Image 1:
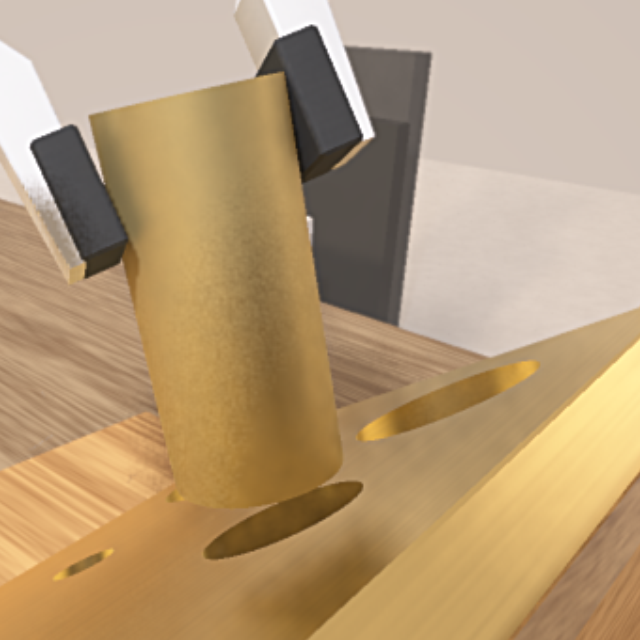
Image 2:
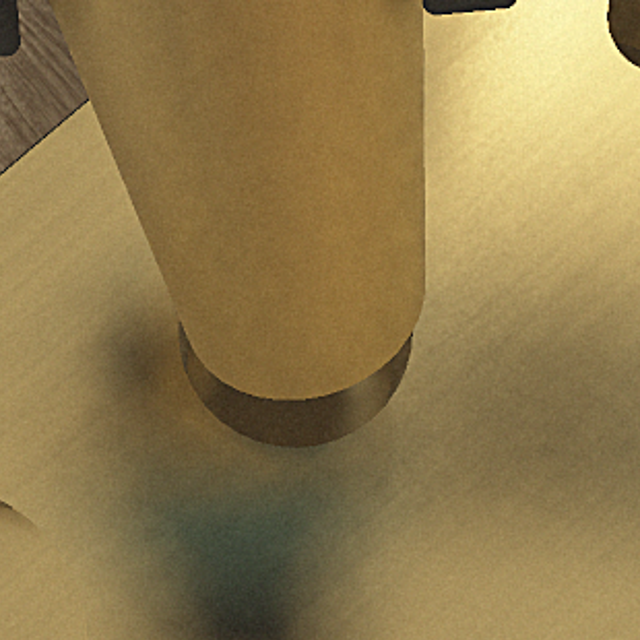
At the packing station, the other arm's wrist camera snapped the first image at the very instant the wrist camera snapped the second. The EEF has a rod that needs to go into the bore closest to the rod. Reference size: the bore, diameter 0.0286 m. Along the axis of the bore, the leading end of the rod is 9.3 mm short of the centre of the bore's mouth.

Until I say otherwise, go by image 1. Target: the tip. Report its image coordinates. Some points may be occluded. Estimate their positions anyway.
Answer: x=258, y=468

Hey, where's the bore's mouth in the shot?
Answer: x=281, y=518

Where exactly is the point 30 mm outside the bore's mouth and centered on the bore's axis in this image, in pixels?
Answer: x=205, y=351

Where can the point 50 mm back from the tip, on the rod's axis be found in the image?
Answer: x=195, y=146

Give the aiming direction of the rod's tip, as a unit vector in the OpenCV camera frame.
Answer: [0.20, 0.91, 0.37]

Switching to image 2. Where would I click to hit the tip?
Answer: x=301, y=292

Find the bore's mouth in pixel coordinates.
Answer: x=295, y=330

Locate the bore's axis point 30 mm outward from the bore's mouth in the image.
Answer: x=313, y=220

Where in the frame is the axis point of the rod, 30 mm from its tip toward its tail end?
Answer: x=254, y=61

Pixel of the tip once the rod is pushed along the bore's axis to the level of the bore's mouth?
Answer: x=296, y=321

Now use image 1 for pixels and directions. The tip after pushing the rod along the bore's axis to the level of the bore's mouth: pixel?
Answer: x=282, y=520

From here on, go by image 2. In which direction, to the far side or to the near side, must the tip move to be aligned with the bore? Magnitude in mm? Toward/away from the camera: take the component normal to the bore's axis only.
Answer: Near side, 1.2 mm

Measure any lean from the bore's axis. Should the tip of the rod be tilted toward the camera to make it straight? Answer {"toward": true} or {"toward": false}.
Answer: {"toward": false}

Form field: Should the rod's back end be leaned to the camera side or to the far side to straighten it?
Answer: The back end should be leaned 15° to the camera side.

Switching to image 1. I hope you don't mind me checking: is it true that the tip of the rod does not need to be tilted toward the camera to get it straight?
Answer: No

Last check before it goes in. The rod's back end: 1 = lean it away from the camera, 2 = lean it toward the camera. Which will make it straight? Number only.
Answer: 1
